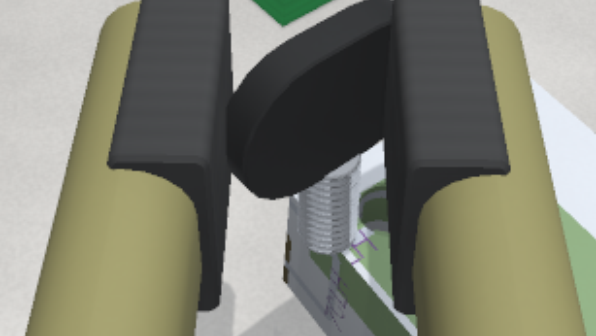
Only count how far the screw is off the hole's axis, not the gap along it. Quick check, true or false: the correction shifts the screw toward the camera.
False
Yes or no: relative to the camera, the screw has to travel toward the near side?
No
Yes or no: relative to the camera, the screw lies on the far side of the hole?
No
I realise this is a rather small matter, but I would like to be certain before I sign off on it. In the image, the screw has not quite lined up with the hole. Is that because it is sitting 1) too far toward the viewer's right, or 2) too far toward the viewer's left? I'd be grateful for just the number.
2
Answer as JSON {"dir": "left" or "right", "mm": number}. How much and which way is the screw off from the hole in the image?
{"dir": "left", "mm": 7.6}
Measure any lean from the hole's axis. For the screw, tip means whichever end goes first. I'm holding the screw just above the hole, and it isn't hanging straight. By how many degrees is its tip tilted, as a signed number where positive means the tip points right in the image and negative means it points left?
3.3°
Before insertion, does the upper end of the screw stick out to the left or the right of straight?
left
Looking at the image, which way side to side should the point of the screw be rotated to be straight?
Left
